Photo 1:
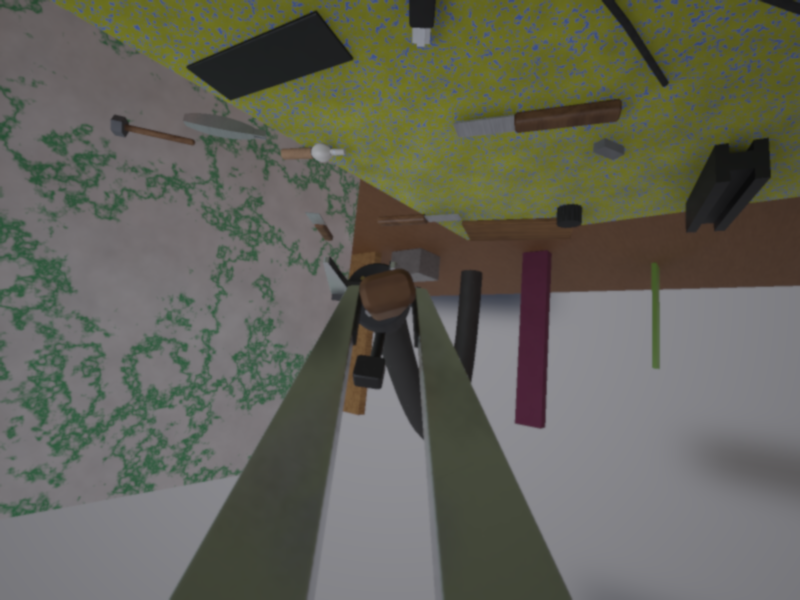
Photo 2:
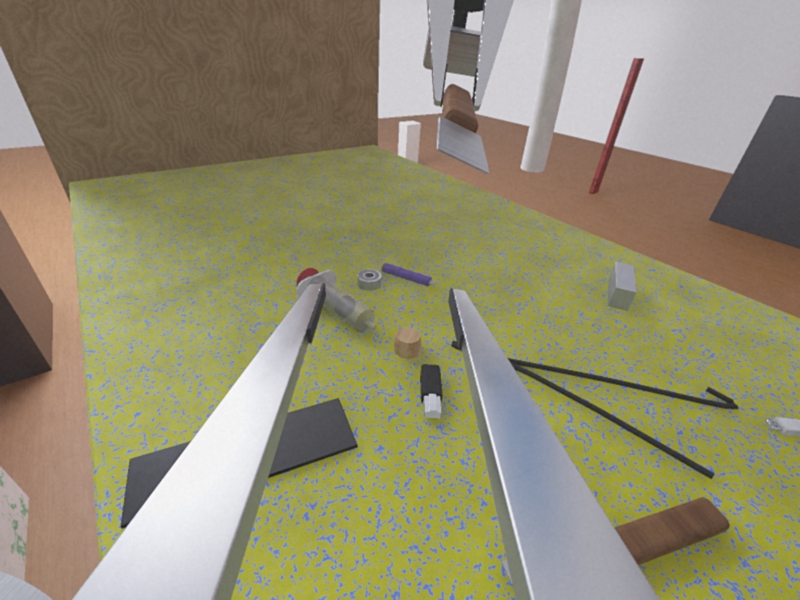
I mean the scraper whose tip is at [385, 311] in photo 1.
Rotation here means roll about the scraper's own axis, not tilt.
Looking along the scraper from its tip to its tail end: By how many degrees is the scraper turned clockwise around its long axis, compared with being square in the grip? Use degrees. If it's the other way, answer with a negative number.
18

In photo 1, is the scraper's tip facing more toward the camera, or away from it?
Away

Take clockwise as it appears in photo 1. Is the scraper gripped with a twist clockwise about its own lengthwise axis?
No

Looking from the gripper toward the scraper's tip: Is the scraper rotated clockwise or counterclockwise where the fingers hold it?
Counterclockwise

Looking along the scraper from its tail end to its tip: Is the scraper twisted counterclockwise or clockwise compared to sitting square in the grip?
Counterclockwise
